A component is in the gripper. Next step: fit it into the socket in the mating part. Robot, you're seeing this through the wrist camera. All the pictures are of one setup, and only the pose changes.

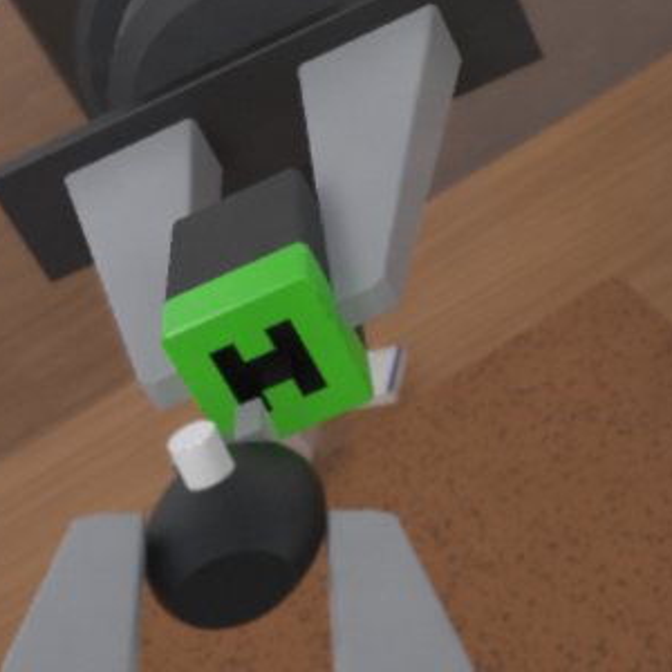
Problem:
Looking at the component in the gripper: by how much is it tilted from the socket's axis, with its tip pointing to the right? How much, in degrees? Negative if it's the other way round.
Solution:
0
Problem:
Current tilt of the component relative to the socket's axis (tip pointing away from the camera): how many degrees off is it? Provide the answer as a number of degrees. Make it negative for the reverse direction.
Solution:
+10
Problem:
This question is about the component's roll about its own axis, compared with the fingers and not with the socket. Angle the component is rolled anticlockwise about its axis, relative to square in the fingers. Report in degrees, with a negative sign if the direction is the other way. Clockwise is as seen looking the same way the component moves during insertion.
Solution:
+24
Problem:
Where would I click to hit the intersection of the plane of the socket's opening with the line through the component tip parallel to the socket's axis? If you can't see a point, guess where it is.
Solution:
[236, 394]
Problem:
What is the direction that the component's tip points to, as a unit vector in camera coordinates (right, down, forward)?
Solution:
[-0.02, -0.24, 0.97]

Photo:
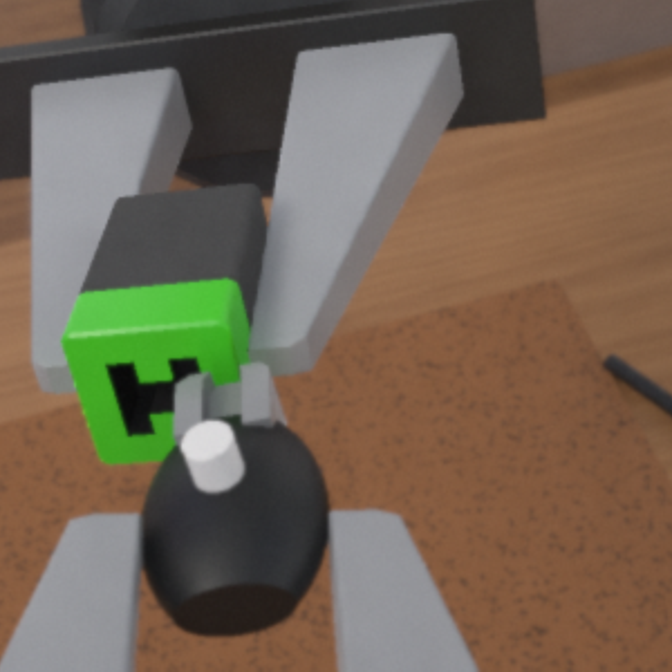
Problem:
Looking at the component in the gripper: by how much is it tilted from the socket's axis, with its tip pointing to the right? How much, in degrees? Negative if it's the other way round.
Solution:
-8
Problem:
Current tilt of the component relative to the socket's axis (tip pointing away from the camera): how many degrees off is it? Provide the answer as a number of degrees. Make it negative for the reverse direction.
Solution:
-1
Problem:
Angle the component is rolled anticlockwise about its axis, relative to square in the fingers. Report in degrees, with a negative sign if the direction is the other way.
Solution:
+14
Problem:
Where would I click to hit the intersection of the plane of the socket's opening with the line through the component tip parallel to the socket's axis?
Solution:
[235, 384]
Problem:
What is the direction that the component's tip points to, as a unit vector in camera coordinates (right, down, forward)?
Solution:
[-0.03, -0.54, 0.84]

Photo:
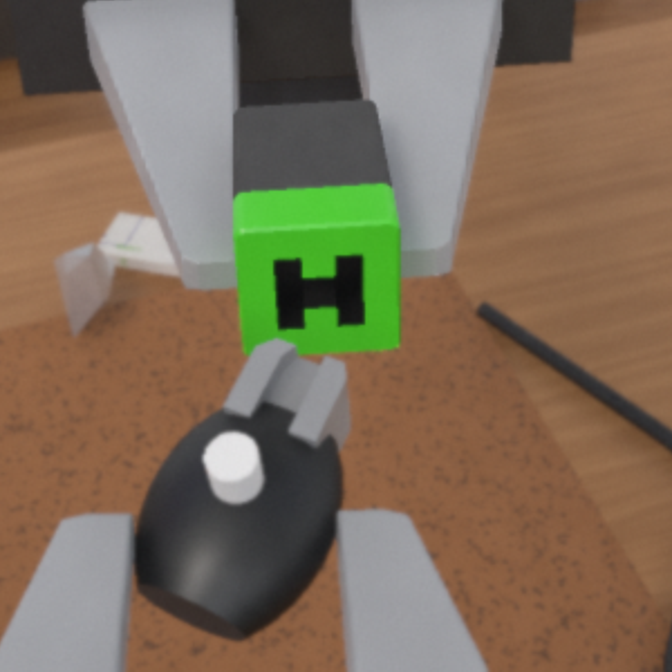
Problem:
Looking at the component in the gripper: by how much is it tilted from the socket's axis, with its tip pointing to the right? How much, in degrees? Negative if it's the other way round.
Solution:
+28
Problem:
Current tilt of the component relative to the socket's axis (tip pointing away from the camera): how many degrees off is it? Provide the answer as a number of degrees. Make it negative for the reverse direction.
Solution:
-18
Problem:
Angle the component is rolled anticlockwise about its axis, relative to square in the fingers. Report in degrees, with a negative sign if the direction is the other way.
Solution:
+7
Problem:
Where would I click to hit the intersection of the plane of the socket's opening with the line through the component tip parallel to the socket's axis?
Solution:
[305, 269]
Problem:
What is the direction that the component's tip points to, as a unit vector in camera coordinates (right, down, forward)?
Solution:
[0.43, -0.70, 0.57]

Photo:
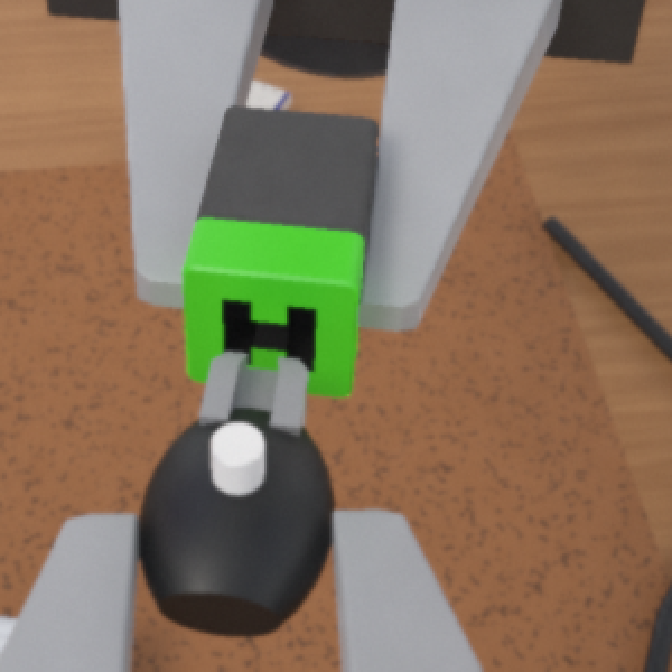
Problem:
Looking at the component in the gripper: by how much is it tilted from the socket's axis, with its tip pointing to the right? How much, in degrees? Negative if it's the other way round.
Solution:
0
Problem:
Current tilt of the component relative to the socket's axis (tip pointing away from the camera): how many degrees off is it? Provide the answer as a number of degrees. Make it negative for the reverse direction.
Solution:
0
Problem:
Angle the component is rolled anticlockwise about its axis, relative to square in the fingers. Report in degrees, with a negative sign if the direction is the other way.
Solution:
+1
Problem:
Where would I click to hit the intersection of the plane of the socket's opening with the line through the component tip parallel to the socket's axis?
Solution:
[270, 336]
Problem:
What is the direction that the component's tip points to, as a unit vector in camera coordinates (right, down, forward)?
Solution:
[0.14, -0.63, 0.77]

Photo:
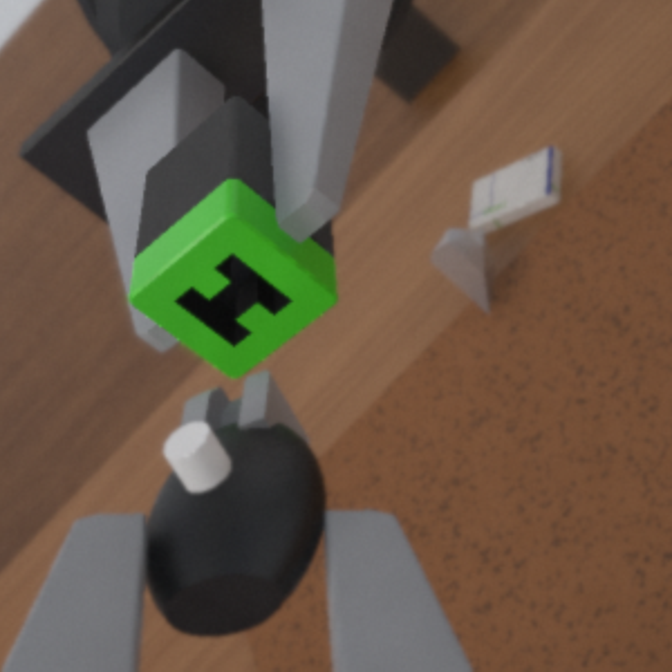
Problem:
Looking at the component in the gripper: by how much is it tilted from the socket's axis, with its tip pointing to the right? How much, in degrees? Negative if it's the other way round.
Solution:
+5
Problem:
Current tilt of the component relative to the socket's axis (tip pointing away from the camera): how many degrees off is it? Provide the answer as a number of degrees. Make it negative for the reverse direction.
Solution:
+4
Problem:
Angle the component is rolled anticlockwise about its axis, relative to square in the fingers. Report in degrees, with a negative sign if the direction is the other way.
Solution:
+27
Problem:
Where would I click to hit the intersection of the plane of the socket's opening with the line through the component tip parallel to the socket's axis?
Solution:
[252, 287]
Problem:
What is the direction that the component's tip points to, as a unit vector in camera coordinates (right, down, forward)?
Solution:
[0.07, -0.46, 0.89]

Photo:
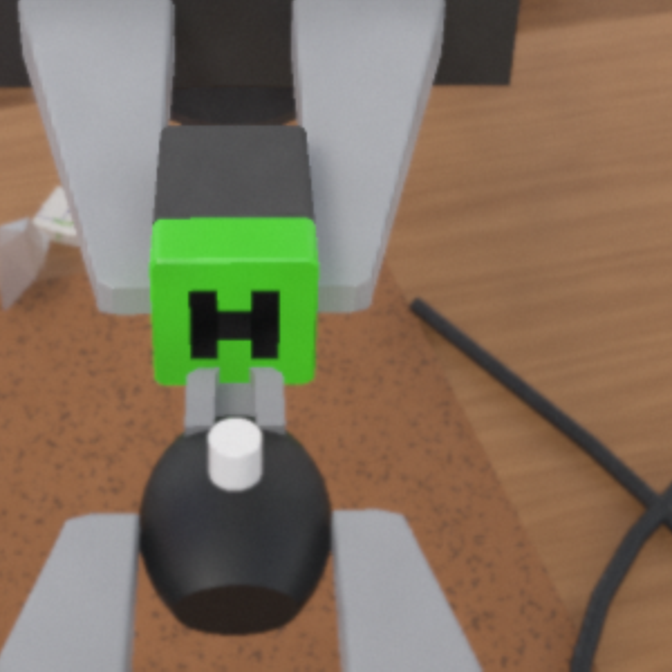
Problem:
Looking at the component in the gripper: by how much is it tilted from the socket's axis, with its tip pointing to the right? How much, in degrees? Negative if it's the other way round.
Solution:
0
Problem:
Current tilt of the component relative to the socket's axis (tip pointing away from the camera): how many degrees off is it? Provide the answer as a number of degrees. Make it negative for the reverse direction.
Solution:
0
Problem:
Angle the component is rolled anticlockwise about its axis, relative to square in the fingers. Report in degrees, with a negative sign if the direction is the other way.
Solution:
0
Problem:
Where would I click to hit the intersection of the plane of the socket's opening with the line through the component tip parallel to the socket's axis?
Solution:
[234, 325]
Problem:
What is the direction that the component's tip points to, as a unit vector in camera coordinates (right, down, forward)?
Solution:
[-0.03, -0.54, 0.84]

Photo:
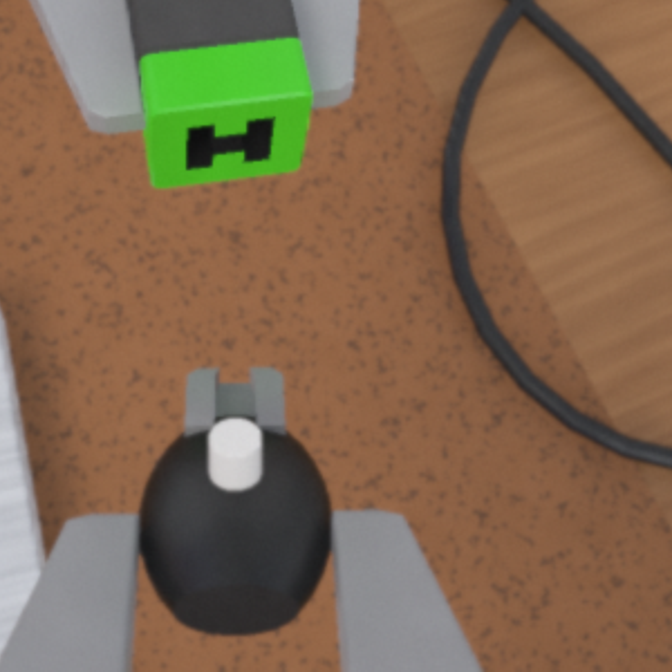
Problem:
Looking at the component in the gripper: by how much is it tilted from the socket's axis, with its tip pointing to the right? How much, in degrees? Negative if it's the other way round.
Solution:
+6
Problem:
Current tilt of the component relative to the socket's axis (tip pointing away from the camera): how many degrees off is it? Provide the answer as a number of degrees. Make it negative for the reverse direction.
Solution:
+29
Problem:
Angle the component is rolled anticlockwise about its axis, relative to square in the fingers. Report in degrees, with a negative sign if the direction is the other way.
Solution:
0
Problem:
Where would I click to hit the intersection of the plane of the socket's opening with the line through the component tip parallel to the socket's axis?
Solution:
[193, 149]
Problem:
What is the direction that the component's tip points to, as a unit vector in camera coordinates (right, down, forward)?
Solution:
[-0.03, -0.54, 0.84]

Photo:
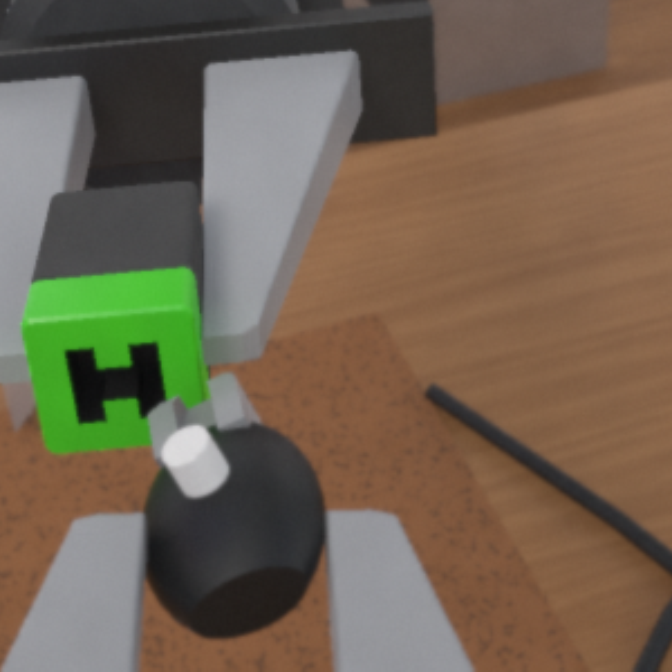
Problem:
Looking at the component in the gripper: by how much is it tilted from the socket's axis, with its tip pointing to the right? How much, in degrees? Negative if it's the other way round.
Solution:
-8
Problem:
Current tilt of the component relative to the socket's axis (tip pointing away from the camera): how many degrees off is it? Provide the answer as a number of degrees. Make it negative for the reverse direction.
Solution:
+2
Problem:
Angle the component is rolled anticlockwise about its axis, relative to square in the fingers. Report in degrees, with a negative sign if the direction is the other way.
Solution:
+24
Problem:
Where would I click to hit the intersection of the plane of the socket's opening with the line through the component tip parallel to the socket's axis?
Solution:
[208, 380]
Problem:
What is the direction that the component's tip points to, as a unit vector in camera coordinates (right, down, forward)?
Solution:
[-0.18, -0.43, 0.89]
